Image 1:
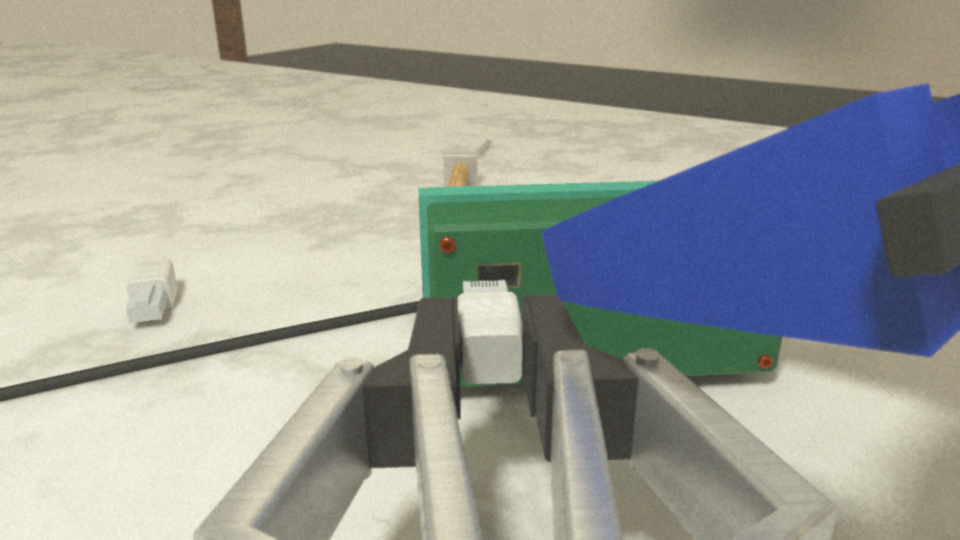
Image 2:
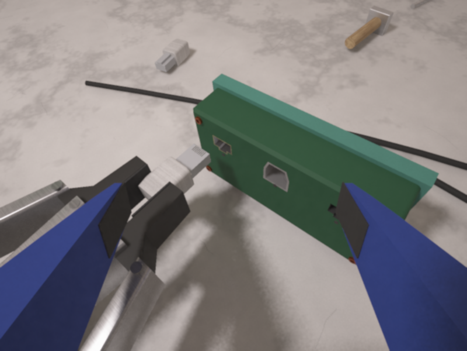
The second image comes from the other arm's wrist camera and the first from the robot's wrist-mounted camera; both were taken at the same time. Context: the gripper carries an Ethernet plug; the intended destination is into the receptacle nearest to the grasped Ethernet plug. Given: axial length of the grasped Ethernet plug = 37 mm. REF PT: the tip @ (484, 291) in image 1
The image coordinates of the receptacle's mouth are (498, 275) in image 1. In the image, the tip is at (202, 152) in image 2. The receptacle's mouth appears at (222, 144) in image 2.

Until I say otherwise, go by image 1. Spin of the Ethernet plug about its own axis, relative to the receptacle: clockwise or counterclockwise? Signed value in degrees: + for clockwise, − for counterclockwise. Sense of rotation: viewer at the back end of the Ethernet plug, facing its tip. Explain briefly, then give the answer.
Across its tip, its midline runs from (463, 292) to (504, 290)
Matched to the receptacle, that would run from (463, 291) to (504, 290)
So it's rolled about 0°
Answer: 0
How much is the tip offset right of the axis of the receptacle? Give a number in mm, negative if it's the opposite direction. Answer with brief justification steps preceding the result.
Tip at (484, 291), receptacle at (498, 275)
Gap along the axis ≈ 10.3 mm
Pushed straight in, it lands at (481, 276)
Its miss has a component of 17.3 px left
Scale that way ≈ 3.42 px/mm
Offset = 17.3 / 3.42 = 5.1 mm
Answer: -5.1
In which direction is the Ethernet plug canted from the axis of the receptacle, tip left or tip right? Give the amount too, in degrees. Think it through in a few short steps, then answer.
Tip at (484, 291)
30 mm back along its center line: (490, 345)
If it were straight, that would be at (495, 345)
The difference has a component of 4.3 px left
At about 4.14 px/mm, that's 4.3 / 4.14 = 1.0 mm
Its back end leans asin(1.0 / 30) = 2° that way, so its tip points right
Answer: 2° right
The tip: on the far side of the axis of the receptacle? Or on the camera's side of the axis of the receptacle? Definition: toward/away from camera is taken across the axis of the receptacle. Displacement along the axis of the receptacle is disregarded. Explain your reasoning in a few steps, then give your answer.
Image 1: tip at (484, 291), receptacle at (498, 275)
Image 2: tip at (202, 152), receptacle at (222, 144)
Let g be the gap along the axis, d the offset away from image 1's camera, and s the offset to the right in image 1
s ≈ -5.0 mm
In image 1 it looks 3.2 mm out along the axis: 0.43 g + 0.9 d + 0.02 s = 3.2
In image 2 it looks 10.4 mm out along the axis: 0.89 g + 0.33 d - 0.31 s = 10.4
Solving: g = 10.4 mm, d = -1.3 mm
Answer: camera's side
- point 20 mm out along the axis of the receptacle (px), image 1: (506, 306)
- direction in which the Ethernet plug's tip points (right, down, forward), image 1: [-0.05, -0.41, 0.91]
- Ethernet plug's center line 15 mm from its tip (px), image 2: (182, 170)
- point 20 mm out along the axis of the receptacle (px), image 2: (197, 169)
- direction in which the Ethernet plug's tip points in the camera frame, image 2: [0.65, -0.65, 0.40]
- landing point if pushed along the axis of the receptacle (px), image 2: (215, 140)
